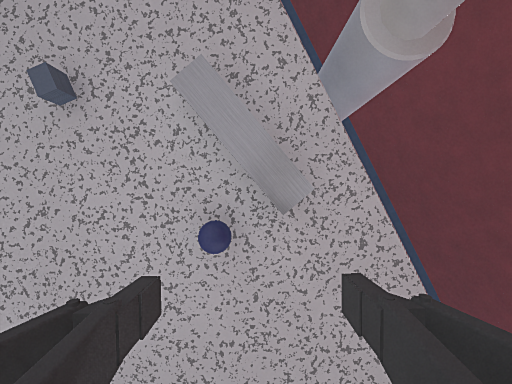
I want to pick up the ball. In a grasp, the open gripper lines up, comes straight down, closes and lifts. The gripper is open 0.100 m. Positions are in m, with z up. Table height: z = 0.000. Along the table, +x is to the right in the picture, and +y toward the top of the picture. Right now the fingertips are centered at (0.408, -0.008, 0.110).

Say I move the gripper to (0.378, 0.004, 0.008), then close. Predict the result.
It's held firmly, and lifts cleanly.

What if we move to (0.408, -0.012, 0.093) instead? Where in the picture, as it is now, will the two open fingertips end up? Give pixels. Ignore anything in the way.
(172, 288) and (330, 285)

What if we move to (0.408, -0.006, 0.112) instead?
(160, 293) and (342, 290)
